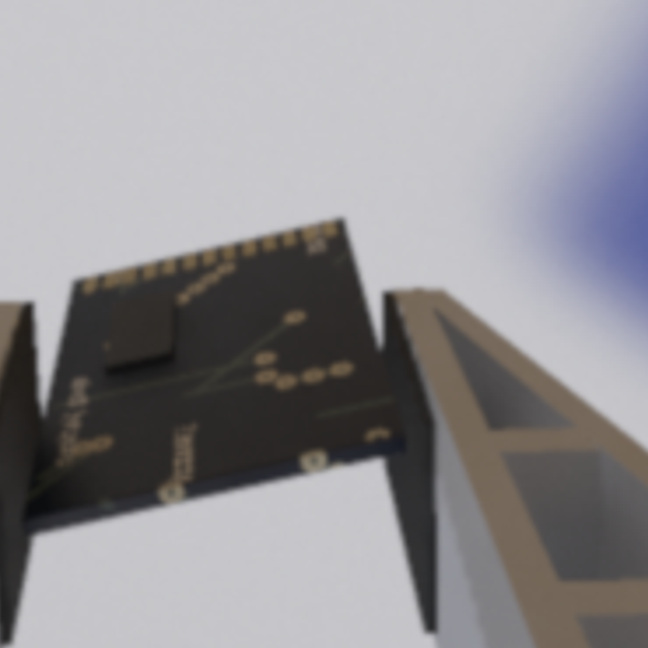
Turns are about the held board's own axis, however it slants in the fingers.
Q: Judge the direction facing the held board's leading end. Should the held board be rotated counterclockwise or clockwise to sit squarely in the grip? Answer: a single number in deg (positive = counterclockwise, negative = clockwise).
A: +12
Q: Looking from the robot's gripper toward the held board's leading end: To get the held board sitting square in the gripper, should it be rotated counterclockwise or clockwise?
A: Clockwise
